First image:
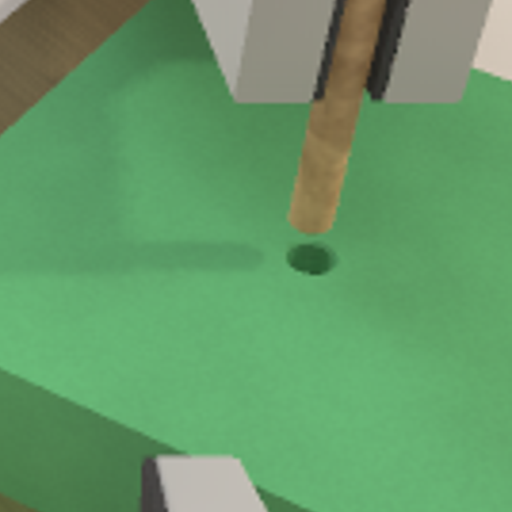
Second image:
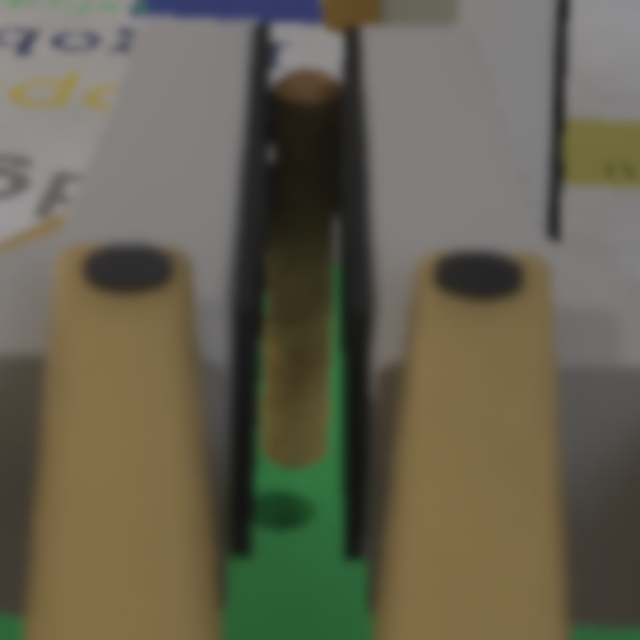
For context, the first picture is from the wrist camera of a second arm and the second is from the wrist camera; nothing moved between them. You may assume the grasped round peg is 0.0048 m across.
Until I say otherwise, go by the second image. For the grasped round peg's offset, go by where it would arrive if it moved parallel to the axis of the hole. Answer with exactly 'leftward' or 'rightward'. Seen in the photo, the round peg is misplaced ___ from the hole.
rightward
